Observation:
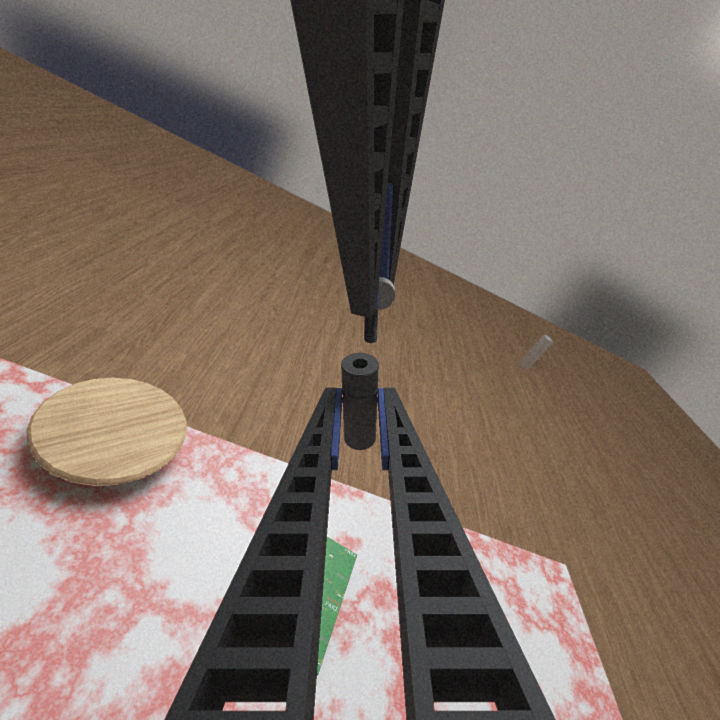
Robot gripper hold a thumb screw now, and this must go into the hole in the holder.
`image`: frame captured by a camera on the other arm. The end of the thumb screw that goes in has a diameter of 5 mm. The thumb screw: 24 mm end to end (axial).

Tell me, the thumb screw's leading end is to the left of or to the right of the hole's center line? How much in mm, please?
4 mm right
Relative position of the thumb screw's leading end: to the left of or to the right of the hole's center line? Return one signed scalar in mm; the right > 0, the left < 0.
+4
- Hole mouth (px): [360, 363]
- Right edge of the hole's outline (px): [367, 363]
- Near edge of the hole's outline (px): [359, 368]
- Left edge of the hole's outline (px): [352, 363]
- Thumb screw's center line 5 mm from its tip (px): [370, 328]
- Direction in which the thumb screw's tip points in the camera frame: [0.00, 0.78, 0.62]
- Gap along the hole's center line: 11 mm
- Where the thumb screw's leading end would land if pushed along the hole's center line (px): [370, 362]
